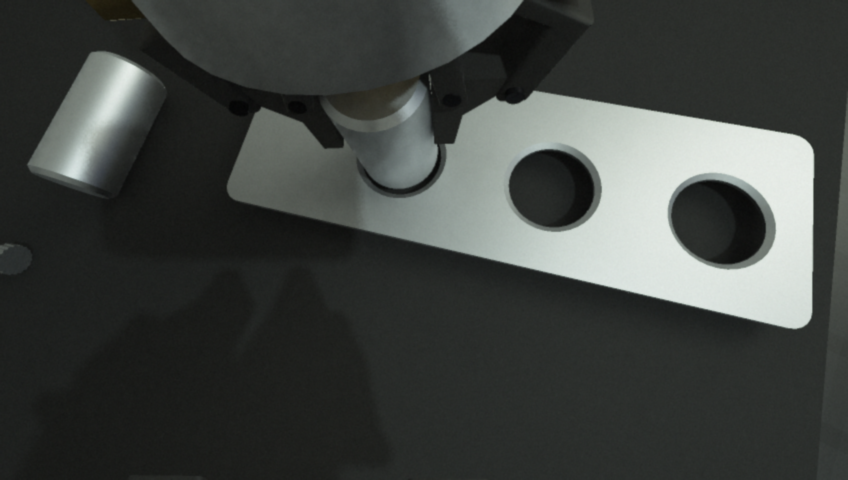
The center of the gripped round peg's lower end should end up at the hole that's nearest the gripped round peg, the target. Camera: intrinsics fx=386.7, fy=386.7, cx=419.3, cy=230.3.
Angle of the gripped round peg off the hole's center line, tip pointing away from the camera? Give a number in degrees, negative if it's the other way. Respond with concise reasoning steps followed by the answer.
If it were straight, the gripped round peg would be seen about 27° from end-on
It's seen about 22° from end-on
Its rear end leans 27 - 22 = 5° towards the camera, so its tip points away from the camera
Final answer: +5
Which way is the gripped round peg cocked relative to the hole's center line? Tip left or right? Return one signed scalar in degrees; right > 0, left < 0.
+2
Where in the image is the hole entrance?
[401, 155]
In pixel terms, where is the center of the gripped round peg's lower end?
[400, 154]
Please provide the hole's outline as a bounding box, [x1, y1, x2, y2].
[361, 119, 440, 192]
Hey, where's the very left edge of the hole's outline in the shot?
[362, 166]
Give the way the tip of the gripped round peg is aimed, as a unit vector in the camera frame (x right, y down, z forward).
[0.09, 0.17, 0.98]
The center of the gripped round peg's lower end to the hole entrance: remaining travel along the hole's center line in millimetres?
1.2 mm
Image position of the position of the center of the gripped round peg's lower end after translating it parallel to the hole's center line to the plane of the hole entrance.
[400, 155]
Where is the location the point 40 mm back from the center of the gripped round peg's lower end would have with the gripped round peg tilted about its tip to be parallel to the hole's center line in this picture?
[382, 88]
